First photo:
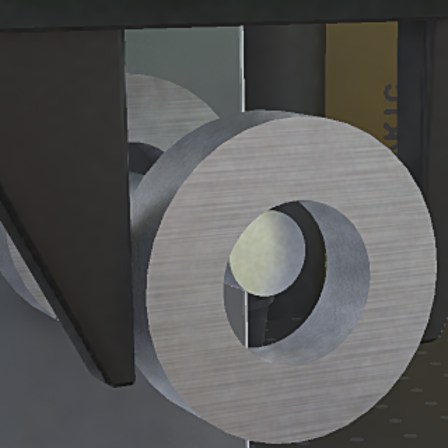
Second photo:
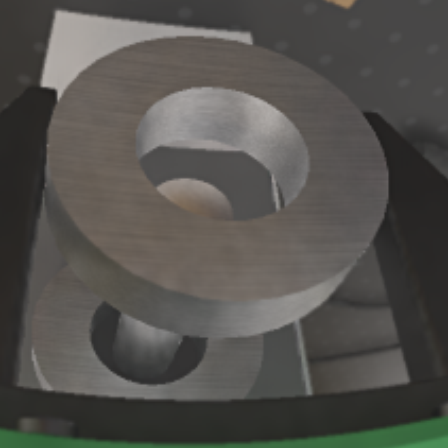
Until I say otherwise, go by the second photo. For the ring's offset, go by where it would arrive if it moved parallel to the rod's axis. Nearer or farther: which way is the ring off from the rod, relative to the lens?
Farther
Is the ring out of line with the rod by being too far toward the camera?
No
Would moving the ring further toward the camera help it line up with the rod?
Yes
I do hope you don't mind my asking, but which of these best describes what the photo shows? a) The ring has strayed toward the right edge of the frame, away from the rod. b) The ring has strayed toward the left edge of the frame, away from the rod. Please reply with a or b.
a
